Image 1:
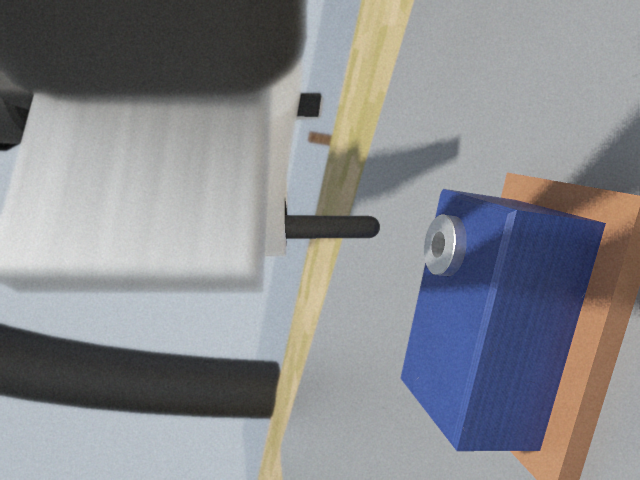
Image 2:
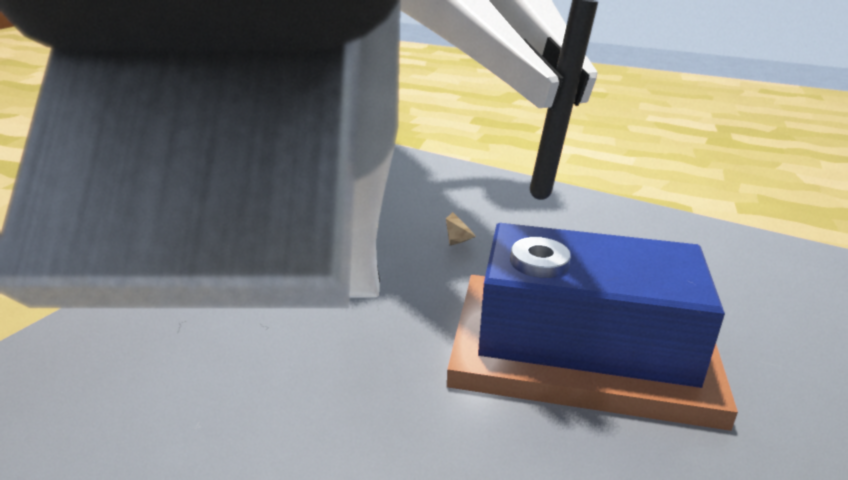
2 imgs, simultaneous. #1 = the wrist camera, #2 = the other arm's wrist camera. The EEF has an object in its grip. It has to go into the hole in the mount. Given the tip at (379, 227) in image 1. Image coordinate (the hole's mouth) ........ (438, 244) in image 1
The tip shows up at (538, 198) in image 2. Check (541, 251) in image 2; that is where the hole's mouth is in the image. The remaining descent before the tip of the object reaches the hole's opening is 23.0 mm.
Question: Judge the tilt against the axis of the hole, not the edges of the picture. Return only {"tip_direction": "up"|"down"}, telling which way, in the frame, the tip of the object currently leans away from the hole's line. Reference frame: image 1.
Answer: {"tip_direction": "up"}

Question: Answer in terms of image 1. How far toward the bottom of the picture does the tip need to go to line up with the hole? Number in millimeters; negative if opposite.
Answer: +4

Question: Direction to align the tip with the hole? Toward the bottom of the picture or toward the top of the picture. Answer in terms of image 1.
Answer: down

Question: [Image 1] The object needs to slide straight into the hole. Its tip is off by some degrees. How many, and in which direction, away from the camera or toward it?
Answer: 3 degrees, away from the camera.

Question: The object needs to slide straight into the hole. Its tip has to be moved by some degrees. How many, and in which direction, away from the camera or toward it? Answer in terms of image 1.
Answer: 3 degrees, toward the camera.

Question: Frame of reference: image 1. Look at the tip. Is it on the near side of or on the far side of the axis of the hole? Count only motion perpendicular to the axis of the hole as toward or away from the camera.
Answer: far side
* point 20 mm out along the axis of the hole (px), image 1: (387, 238)
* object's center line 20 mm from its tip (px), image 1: (326, 227)
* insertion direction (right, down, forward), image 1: [0.96, 0.11, 0.26]
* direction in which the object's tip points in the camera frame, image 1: [0.95, -0.01, 0.30]
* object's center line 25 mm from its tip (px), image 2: (554, 131)
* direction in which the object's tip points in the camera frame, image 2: [-0.13, 0.88, 0.45]
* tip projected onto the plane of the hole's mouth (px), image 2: (531, 254)
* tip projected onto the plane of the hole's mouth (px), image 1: (436, 234)
